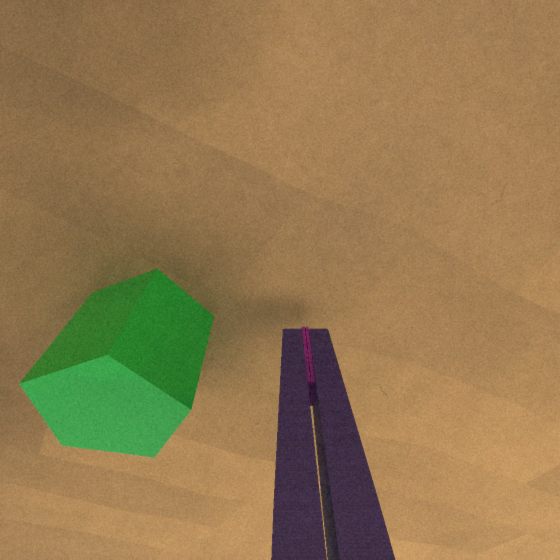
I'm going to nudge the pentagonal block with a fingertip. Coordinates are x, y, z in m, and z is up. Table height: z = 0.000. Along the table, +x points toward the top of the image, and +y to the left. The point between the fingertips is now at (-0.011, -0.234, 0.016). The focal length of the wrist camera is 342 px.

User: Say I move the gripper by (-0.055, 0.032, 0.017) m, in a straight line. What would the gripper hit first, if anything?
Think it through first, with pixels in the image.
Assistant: Path of the gripper's tip: (304, 337) to (222, 469)
Height above the table: 0.016 m to 0.033 m
Nothing is in the way.
Answer: Nothing
